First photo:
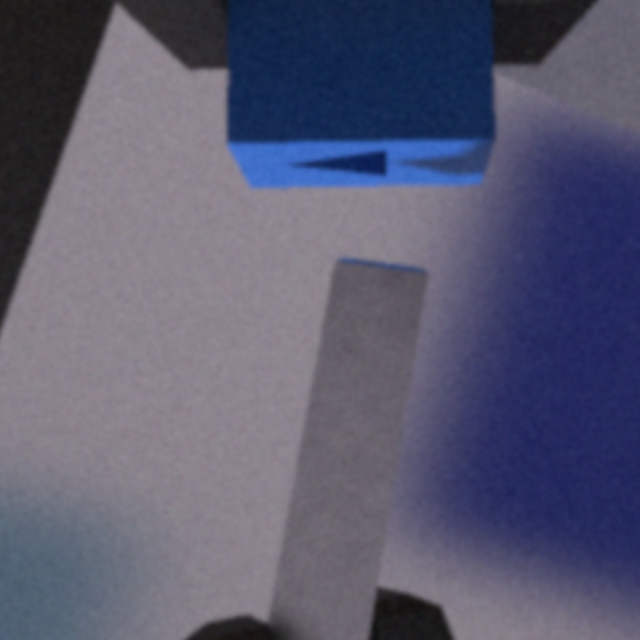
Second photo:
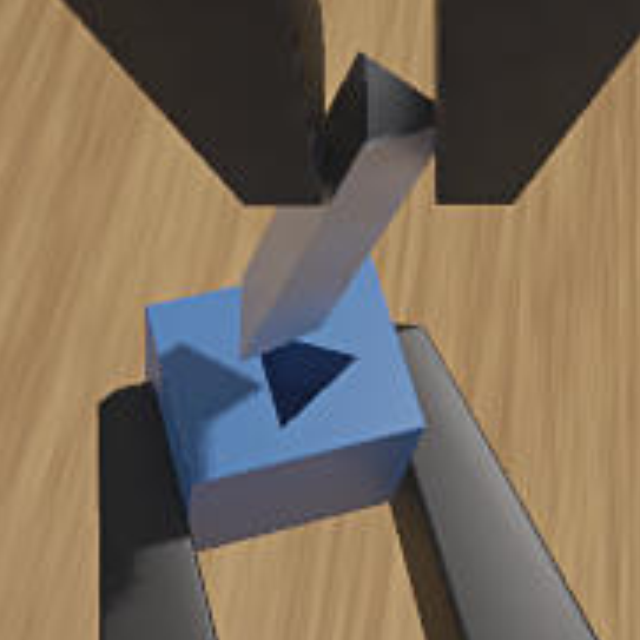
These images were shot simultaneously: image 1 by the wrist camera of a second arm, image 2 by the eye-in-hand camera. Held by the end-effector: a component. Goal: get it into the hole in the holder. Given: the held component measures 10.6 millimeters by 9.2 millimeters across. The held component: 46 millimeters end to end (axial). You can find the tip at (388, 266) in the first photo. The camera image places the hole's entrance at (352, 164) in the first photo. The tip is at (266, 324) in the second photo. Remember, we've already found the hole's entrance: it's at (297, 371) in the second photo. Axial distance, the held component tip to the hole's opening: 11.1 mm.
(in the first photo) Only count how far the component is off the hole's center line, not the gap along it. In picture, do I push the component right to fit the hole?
No

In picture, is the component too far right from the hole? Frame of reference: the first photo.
Yes

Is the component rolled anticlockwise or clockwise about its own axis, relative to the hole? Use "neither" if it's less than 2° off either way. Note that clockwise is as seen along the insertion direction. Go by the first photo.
clockwise

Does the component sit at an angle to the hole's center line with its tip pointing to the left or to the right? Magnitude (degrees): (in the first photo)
11° right

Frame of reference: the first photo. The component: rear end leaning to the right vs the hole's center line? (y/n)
no

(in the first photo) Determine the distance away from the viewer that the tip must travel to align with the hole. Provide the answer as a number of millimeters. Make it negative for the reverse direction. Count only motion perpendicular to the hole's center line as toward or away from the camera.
-2.3

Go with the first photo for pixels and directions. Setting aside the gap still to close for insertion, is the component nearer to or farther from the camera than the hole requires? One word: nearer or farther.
farther

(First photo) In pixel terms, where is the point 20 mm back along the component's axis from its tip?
(356, 452)

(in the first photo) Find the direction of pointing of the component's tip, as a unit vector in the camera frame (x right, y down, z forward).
[0.17, -0.95, 0.27]

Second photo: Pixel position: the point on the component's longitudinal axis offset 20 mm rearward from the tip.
(314, 241)

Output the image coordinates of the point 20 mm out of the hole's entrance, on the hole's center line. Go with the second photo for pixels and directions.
(312, 303)

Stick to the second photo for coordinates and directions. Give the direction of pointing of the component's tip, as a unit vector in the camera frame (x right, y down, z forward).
[-0.32, 0.45, 0.83]

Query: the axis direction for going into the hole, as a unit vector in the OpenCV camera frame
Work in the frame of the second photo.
[-0.15, 0.42, 0.89]

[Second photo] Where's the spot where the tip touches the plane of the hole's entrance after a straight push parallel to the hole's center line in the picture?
(260, 360)

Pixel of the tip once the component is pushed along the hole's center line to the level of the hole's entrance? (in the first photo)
(387, 168)

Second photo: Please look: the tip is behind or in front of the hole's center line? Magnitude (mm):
0.5 mm behind
